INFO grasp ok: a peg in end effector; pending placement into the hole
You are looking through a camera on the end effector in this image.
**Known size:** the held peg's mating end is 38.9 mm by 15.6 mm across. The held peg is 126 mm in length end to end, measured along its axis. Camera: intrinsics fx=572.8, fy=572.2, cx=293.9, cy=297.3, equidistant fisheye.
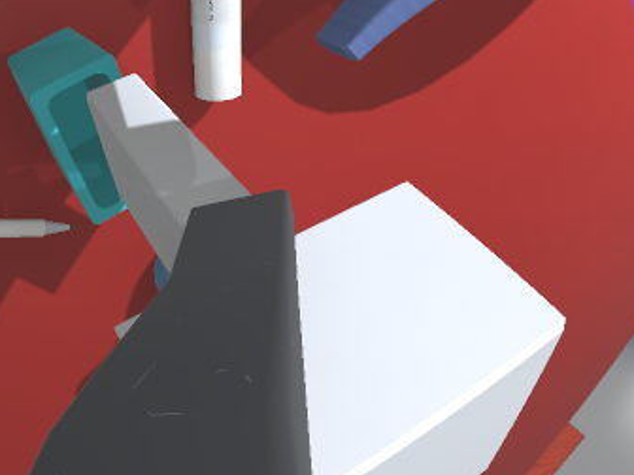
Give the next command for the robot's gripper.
Swing the peg's rear end 8 degrees toward the top of the picture, pivoting on its tip. Roll it 4 degrees anticlockwise, as seen from its rear end. Move the peg 5.4 mm to the left and 4.3 mm toward the bottom of the picture. Then slide it straight in.
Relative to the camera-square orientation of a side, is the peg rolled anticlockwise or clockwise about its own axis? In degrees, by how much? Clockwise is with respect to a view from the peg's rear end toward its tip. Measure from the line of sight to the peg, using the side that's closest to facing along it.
clockwise, 17 degrees
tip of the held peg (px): (127, 138)
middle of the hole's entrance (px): (101, 143)
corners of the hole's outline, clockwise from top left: (43, 100), (105, 68), (153, 182), (100, 212)
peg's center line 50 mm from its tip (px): (198, 232)
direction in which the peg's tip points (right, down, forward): [-0.54, -0.63, 0.56]
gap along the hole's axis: 12.0 mm
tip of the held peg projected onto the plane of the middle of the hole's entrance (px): (115, 126)
